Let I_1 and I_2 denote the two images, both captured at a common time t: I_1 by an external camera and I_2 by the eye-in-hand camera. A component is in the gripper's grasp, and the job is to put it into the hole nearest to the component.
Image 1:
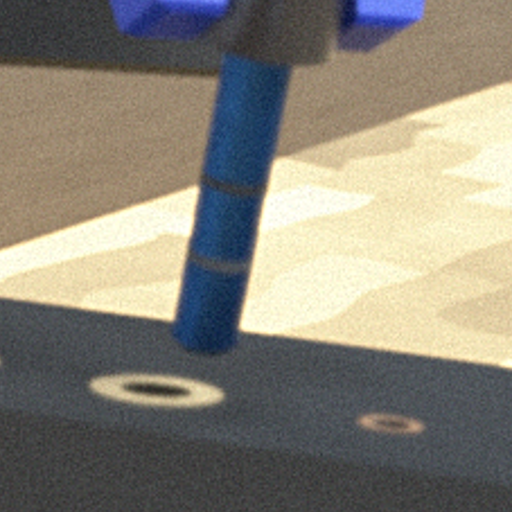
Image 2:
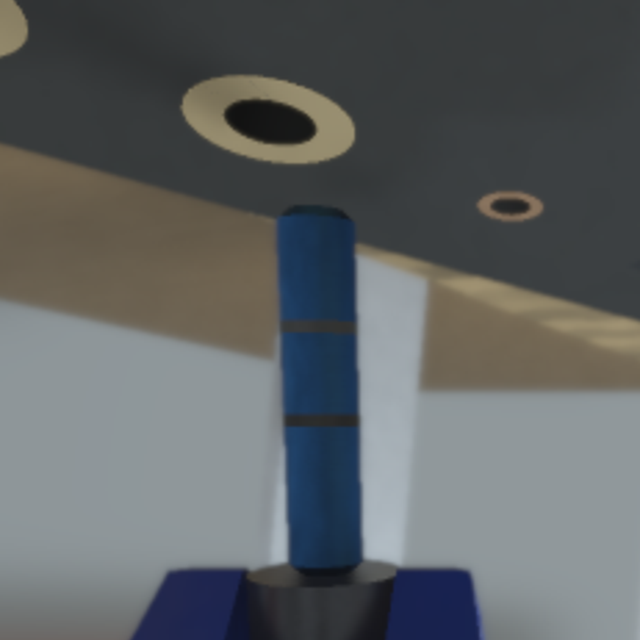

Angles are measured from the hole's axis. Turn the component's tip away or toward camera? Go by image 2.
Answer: away
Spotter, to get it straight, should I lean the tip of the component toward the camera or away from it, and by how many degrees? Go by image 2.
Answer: Away from the camera, 13°
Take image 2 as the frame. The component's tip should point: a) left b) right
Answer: b
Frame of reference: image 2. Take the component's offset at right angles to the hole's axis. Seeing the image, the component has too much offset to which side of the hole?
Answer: The right
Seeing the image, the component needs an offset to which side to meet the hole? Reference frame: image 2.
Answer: The left
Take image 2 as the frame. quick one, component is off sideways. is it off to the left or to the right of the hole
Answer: to the right
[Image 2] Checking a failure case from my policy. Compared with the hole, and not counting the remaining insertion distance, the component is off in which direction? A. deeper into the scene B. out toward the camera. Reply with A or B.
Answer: A
